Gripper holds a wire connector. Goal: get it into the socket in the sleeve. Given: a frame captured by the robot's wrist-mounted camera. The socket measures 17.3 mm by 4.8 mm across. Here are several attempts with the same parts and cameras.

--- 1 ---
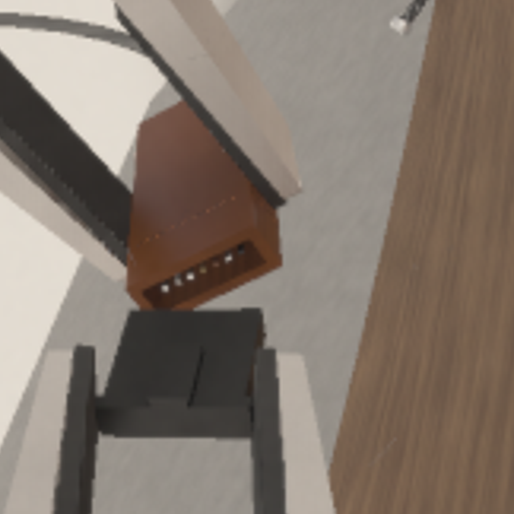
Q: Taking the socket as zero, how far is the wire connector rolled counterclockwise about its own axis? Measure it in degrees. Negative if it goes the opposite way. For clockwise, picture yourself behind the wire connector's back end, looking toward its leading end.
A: -23
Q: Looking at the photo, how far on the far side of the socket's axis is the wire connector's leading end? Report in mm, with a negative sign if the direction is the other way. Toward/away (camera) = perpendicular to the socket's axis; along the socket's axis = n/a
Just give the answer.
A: -2
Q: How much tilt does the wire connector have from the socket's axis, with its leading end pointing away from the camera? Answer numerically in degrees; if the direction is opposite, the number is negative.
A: -1
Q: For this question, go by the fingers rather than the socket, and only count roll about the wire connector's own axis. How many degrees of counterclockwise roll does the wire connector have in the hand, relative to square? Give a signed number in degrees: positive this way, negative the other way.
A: 10
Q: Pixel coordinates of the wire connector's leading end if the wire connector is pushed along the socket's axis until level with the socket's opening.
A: (198, 263)

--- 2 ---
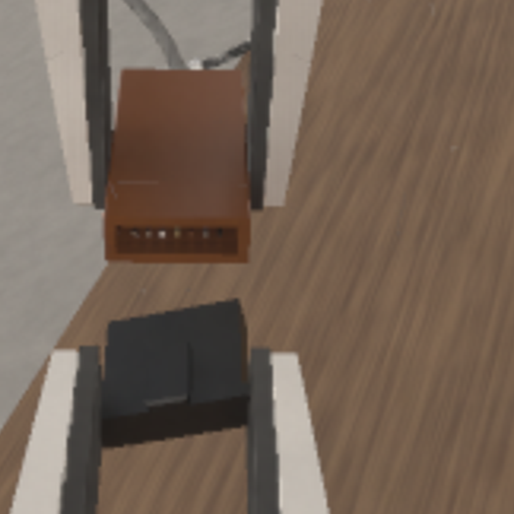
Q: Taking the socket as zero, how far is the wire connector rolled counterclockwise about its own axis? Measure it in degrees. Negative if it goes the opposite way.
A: 14
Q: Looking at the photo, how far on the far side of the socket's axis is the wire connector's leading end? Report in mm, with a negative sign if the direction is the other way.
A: -2
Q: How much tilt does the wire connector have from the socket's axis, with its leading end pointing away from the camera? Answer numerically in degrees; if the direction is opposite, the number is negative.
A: 0
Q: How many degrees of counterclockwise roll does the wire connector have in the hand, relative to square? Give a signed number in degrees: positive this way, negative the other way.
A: 14
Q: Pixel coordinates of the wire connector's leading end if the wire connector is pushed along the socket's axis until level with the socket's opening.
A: (179, 228)
